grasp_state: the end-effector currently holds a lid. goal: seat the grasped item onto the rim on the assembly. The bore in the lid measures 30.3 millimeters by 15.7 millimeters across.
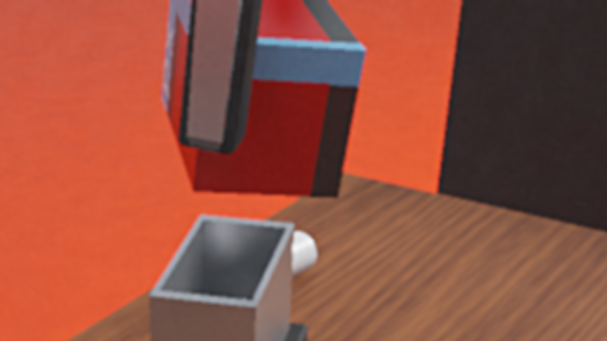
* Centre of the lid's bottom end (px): (243, 146)
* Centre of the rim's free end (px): (226, 257)
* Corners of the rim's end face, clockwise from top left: (200, 214), (295, 223), (256, 307), (149, 295)

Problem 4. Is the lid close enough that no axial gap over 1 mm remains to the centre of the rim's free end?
No
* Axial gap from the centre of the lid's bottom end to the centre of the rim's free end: 17 mm
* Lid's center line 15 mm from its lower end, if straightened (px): (246, 33)
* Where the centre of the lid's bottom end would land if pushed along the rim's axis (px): (240, 257)
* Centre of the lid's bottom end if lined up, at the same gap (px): (228, 146)

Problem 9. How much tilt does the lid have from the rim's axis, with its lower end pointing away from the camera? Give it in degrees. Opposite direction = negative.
1

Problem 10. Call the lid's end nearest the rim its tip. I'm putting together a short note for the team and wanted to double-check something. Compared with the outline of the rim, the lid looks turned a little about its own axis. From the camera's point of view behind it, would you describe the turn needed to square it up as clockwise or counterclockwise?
Clockwise

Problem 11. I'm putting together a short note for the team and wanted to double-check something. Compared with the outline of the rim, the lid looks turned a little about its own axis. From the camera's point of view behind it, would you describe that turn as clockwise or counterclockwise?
Counterclockwise

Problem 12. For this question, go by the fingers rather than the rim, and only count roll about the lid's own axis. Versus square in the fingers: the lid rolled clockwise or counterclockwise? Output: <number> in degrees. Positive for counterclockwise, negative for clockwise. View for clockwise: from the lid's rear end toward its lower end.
22

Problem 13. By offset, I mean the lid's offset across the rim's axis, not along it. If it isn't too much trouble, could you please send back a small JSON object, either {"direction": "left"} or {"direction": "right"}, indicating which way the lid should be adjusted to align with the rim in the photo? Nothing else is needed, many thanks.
{"direction": "left"}

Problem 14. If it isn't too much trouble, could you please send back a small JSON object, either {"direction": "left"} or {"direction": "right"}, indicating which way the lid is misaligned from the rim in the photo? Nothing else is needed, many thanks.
{"direction": "right"}

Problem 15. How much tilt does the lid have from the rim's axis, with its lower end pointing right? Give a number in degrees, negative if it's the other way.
-6

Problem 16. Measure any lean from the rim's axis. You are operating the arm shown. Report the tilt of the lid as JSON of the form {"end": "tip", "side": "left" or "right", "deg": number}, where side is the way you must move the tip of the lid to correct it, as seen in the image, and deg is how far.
{"end": "tip", "side": "right", "deg": 6}
